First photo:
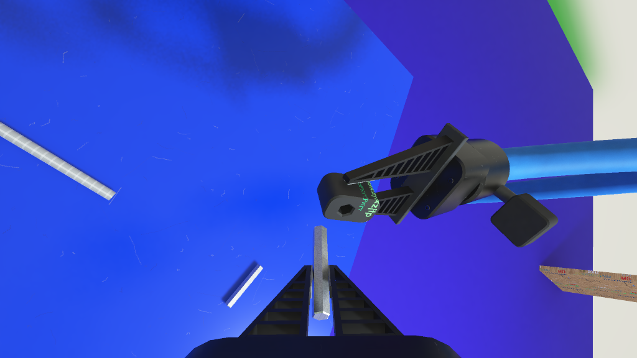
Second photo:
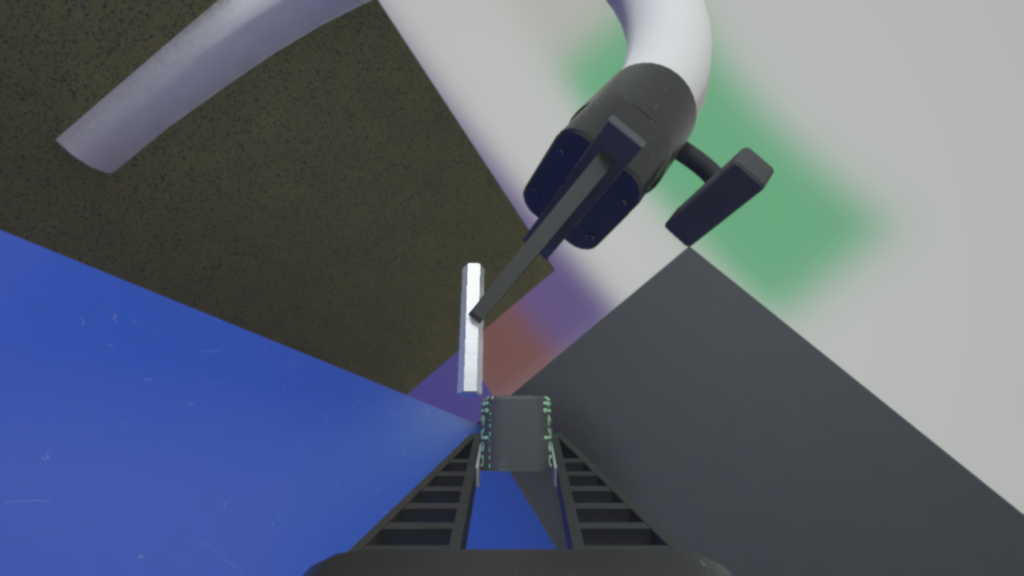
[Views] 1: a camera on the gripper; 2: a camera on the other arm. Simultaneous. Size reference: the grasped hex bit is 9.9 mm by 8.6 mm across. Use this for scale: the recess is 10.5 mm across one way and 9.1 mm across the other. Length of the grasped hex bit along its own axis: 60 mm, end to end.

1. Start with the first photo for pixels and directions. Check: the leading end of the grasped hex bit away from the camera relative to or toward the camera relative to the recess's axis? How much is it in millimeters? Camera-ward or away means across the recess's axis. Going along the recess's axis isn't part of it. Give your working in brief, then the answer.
The first photo: leading end at (319, 229), recess at (345, 210)
The second photo: leading end at (469, 395), recess at (514, 400)
Let g be the gap along the axis, d the offset away from the first photo's camera, and s the offset to the right in the first photo
s ≈ -20.4 mm
In the first photo it looks 6.6 mm out along the axis: 0.78 g + 0.62 d + 0.04 s = 6.6
In the second photo it looks -18.1 mm across the axis (right is positive): -0.84 d + 0.54 s = -18.1
Solving: g = 2.8 mm, d = 8.4 mm
So: 8.4 mm away

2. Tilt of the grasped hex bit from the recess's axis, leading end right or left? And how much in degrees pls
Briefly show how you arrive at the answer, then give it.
Leading end at (319, 229)
50 mm back along its center line: (320, 299)
If it were straight, that would be at (336, 300)
The difference has a component of 14.4 px left
At about 1.8 px/mm, that's 14.4 / 1.8 = 8.0 mm
Its tail end leans asin(8.0 / 50) = 9° that way, so its leading end points right
So: 9° right

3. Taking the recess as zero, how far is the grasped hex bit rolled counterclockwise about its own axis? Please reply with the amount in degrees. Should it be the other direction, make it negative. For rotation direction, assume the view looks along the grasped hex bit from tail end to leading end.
7
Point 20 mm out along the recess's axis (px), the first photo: (354, 234)
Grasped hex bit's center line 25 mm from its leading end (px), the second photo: (471, 337)
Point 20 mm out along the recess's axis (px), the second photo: (514, 347)
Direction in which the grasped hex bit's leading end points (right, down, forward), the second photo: [0.01, 0.89, -0.47]
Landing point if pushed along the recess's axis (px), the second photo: (469, 402)
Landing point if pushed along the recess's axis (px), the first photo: (319, 226)

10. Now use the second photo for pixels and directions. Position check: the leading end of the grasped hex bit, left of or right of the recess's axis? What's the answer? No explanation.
Left

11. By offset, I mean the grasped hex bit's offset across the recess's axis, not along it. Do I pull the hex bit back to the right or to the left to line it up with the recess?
right
